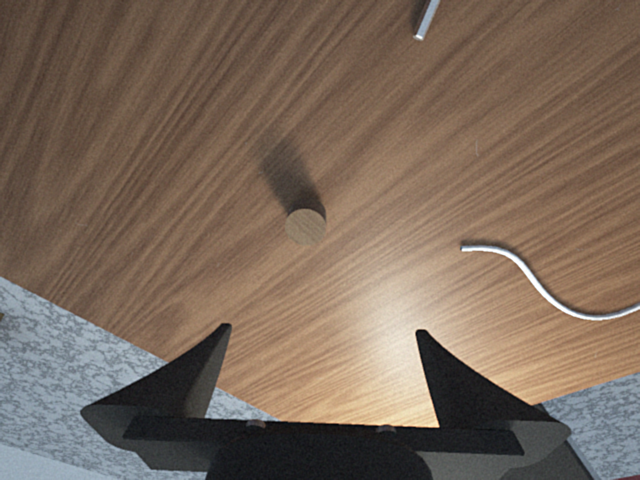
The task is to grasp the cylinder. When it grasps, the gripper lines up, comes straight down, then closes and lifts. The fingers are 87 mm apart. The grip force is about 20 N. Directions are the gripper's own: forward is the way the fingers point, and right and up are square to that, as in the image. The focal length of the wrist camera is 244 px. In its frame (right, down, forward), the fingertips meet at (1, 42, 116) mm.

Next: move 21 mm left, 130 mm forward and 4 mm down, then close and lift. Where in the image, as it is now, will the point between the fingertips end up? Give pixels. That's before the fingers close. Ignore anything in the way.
(303, 217)

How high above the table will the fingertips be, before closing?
18 mm

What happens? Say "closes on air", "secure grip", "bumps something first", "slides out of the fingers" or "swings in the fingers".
secure grip

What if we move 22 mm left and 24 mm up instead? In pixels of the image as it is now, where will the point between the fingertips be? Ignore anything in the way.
(273, 289)

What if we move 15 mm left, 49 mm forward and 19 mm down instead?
(302, 287)
